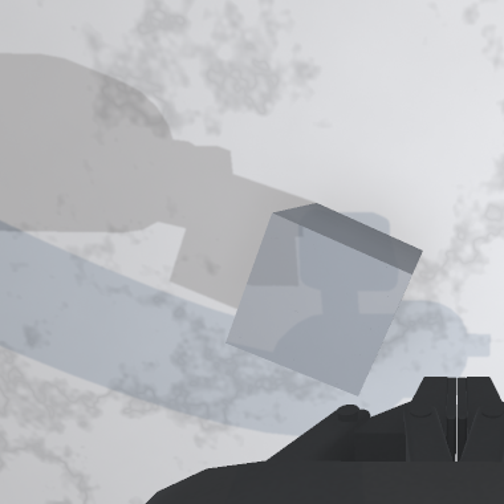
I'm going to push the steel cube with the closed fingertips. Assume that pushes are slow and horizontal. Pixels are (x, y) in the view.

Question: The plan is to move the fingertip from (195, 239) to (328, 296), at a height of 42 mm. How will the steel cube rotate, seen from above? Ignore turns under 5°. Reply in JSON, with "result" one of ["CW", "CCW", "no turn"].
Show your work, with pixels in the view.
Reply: In the view, it goes mostly right.
The center of mass is at (335, 291). Projected to the push's height, it's at (330, 296).
The push's line passes through the center of mass.
Pushing right, through the center of mass, slides it with almost no turn.
Answer: {"result": "no turn"}
